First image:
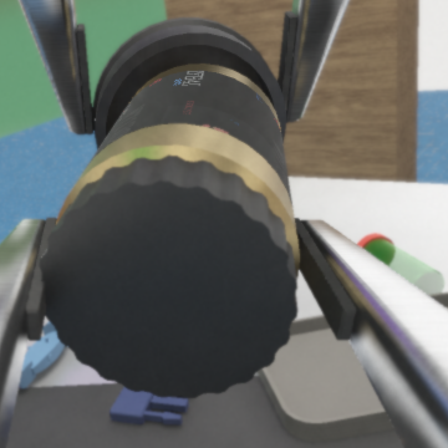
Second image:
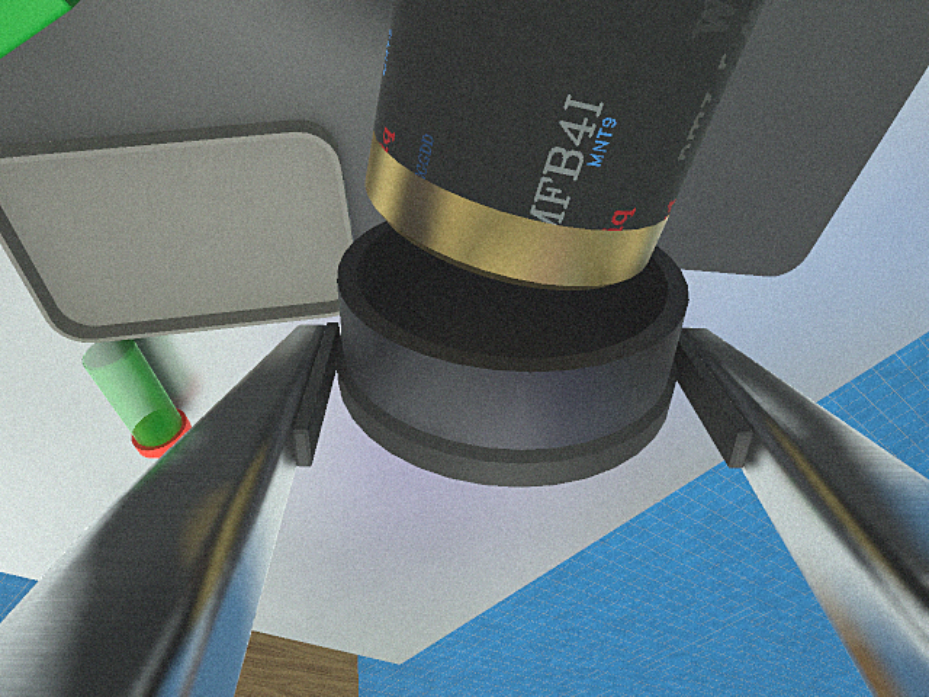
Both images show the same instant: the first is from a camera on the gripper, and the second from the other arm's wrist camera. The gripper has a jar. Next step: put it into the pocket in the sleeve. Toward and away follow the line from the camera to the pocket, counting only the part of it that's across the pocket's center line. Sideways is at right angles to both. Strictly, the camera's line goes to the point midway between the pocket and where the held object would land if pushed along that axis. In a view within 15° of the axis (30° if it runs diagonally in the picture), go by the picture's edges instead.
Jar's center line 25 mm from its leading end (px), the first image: (191, 173)
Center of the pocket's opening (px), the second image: (510, 268)
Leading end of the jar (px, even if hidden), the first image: (198, 144)
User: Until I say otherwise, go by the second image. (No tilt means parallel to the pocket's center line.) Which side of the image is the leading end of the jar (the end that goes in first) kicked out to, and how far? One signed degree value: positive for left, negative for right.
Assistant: 12°
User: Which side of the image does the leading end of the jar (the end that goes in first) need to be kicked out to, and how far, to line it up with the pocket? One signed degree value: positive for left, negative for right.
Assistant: -12°
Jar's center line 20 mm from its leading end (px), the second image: (540, 105)
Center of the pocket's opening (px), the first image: (190, 132)
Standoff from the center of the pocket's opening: 9.5 mm
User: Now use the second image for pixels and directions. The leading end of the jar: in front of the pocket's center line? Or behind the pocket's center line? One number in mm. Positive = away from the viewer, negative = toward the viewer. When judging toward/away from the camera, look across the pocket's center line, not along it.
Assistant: 0.4
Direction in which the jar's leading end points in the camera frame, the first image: [0.19, -0.47, 0.86]
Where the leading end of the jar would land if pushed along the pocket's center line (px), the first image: (194, 134)
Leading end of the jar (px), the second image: (506, 218)
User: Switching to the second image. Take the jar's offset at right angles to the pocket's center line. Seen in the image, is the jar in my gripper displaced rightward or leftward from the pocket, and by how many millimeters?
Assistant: Leftward, 1.5 mm
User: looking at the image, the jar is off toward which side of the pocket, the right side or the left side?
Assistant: the left side
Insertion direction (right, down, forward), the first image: [-0.01, -0.48, 0.88]
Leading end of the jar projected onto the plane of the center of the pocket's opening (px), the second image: (502, 266)
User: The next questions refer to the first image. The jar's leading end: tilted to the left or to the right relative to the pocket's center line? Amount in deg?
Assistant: Right, 11°
